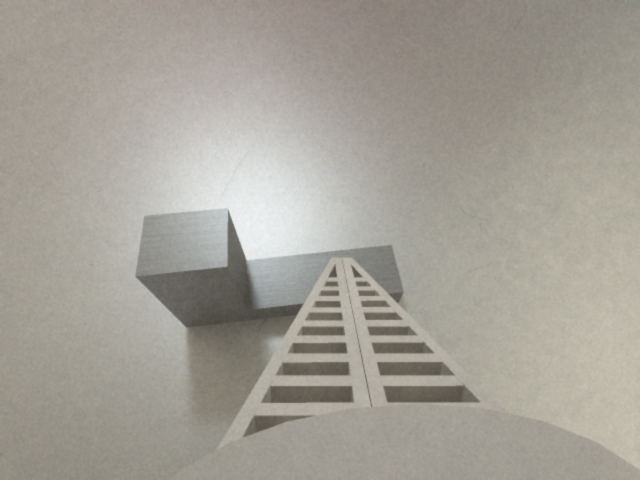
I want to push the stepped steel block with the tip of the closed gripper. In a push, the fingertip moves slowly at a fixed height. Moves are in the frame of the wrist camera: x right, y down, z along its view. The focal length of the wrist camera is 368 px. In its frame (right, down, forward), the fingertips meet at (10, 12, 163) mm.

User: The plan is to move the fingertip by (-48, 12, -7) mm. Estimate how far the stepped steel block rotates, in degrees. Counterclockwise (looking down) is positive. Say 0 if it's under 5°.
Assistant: -14

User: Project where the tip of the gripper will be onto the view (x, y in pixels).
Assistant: (228, 296)

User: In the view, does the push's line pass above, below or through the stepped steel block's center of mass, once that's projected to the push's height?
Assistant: Below it
